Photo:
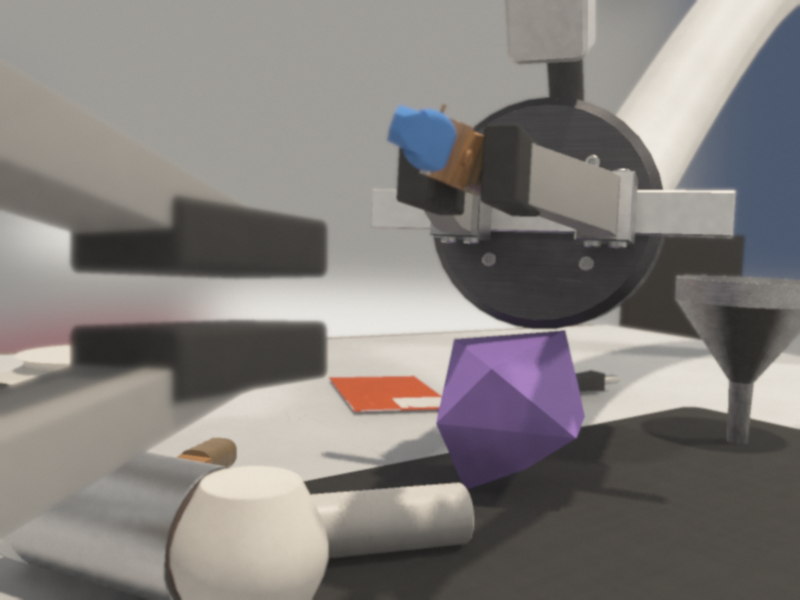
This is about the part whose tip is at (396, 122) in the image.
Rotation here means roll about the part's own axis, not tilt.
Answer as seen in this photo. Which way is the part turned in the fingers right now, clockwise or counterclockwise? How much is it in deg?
clockwise, 19°

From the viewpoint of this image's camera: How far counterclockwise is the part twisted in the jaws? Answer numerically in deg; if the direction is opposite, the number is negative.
-19

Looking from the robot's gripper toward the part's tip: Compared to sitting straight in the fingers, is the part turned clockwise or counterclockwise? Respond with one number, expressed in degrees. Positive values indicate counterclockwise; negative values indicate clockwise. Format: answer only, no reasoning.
19

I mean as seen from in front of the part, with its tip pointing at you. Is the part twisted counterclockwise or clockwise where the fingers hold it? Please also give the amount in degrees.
clockwise, 19°
